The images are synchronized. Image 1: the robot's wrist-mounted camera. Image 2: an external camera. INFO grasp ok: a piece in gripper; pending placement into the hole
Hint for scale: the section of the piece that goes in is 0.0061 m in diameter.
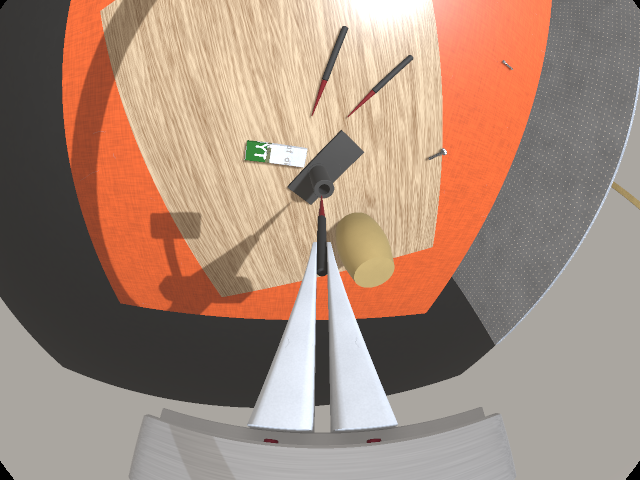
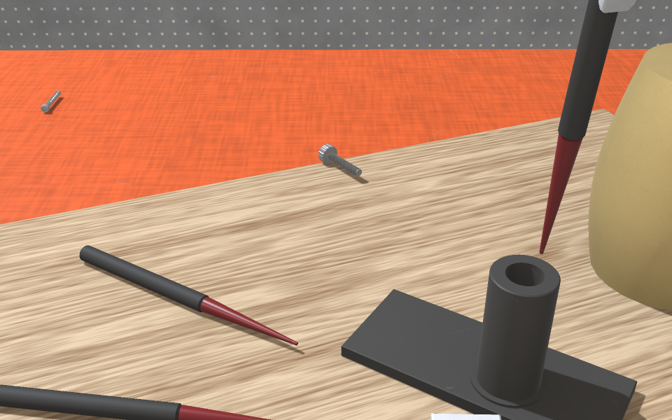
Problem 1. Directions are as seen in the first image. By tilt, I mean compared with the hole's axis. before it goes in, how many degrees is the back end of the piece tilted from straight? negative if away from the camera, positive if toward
+4°
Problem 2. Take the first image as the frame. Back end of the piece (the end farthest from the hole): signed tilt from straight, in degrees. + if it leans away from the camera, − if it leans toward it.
-4°
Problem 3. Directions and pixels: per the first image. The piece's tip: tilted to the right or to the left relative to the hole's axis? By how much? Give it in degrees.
Right, 8 deg
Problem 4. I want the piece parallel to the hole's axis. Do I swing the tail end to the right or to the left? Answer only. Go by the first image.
Right
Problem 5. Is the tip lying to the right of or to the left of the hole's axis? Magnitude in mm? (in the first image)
Left, 4.8 mm
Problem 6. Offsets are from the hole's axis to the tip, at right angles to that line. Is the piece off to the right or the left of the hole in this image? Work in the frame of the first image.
The left
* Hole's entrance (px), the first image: (324, 189)
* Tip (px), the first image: (321, 196)
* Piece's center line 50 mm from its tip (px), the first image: (321, 223)
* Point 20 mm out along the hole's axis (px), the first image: (327, 198)
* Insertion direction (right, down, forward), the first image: [-0.15, -0.59, 0.80]
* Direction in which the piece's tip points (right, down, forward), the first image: [0.00, -0.57, 0.82]
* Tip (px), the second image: (541, 252)
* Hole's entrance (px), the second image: (524, 274)
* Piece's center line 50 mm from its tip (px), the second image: (577, 108)
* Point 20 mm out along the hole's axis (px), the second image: (533, 218)
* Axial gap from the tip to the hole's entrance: 10.9 mm
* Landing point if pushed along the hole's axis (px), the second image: (536, 282)
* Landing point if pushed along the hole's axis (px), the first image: (319, 191)
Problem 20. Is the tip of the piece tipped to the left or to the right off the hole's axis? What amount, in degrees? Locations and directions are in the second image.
Left, 3 deg
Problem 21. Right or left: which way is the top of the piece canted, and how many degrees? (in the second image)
Right, 3 degrees
